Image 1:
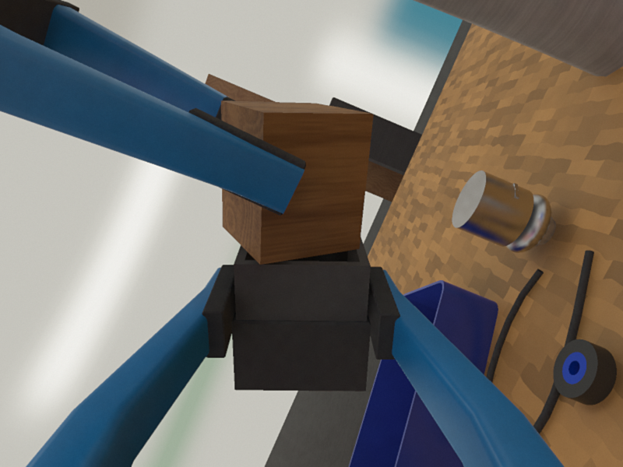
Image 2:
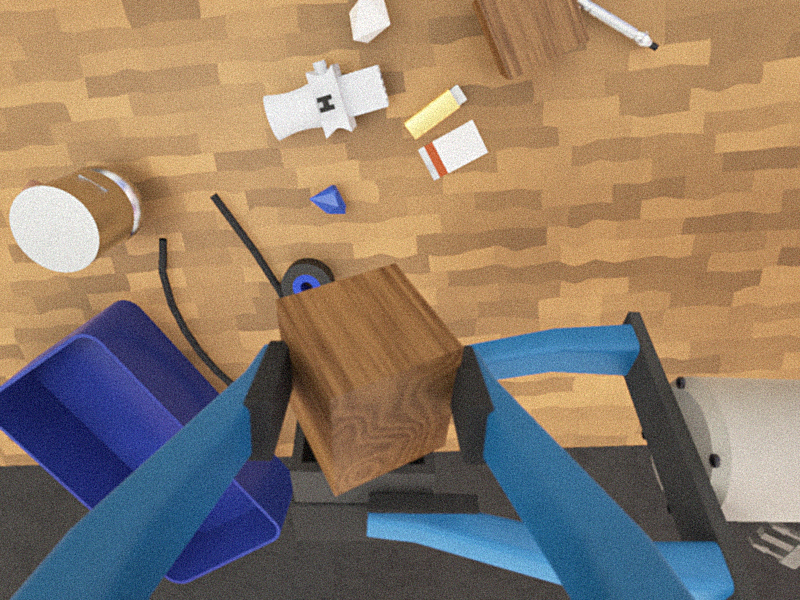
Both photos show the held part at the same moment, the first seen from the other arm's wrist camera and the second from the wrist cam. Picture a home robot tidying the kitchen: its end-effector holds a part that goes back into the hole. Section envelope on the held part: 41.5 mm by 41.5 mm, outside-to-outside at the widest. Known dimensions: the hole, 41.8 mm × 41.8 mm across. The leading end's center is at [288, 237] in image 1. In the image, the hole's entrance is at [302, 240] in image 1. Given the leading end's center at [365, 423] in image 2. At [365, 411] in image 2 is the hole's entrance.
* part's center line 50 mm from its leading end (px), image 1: [293, 110]
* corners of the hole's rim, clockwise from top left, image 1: [256, 222], [349, 224], [359, 261], [244, 260]
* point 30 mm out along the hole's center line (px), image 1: [303, 167]
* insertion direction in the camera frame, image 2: [-0.05, 0.70, 0.71]
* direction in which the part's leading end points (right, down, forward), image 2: [-0.05, 0.73, 0.68]
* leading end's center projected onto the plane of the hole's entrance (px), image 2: [365, 425]
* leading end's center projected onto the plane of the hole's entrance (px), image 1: [288, 240]

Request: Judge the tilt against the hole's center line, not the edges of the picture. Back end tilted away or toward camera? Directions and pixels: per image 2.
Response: away

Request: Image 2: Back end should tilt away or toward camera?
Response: toward

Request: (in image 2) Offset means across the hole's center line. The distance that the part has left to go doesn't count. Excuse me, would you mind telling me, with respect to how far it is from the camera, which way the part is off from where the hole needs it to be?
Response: Too near the camera

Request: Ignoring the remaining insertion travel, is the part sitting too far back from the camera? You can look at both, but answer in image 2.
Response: No.

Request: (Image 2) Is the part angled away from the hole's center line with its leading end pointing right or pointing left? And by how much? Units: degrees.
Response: right, 0.1°

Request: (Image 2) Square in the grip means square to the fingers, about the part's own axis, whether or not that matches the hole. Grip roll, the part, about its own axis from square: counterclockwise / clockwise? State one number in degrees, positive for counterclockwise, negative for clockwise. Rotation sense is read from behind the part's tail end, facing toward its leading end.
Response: 27.9

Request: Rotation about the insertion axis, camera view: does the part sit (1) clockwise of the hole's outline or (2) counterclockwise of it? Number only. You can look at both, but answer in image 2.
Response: 2

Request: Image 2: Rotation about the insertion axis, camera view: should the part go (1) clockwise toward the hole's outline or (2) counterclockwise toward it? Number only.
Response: 1
